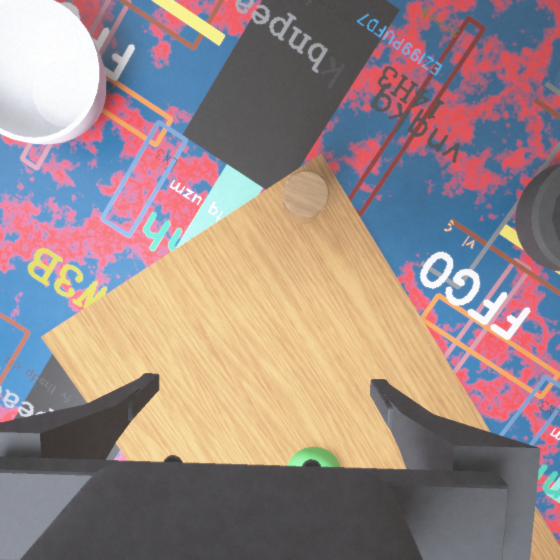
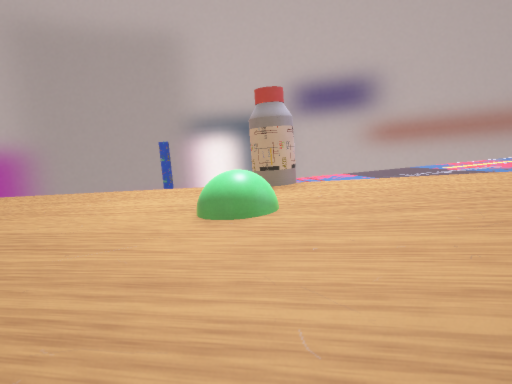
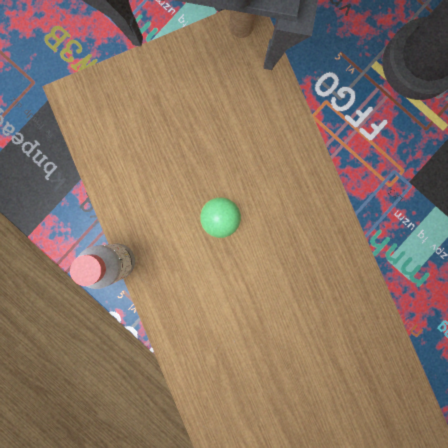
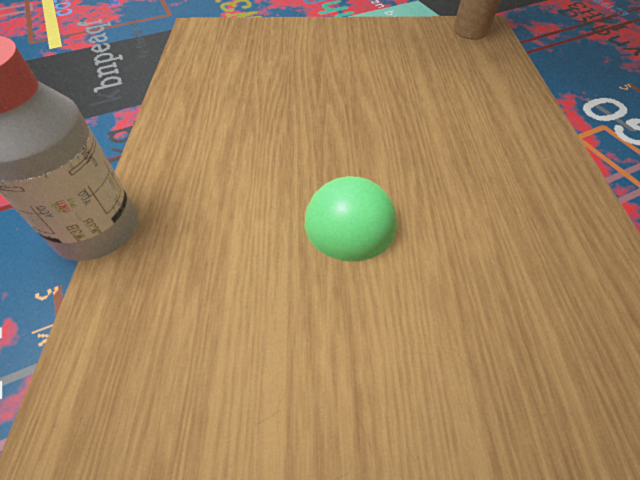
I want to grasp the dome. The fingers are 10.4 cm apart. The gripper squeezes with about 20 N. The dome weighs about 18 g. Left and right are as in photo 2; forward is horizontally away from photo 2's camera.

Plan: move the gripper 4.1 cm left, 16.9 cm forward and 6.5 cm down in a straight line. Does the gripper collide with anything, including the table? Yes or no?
No
